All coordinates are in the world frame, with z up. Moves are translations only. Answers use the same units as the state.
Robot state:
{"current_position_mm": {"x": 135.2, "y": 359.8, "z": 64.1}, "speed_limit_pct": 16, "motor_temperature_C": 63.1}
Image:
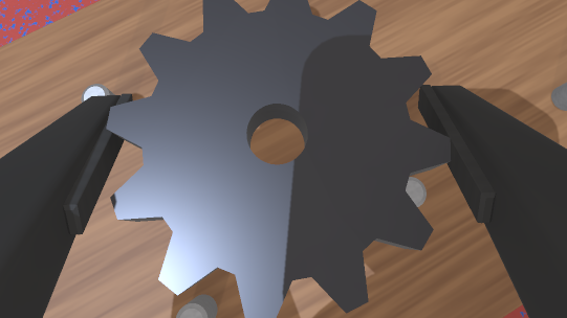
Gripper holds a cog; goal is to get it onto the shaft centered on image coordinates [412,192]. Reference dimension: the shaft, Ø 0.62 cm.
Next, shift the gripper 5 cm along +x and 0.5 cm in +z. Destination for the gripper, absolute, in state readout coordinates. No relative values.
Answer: {"x": 185.2, "y": 359.8, "z": 69.1}
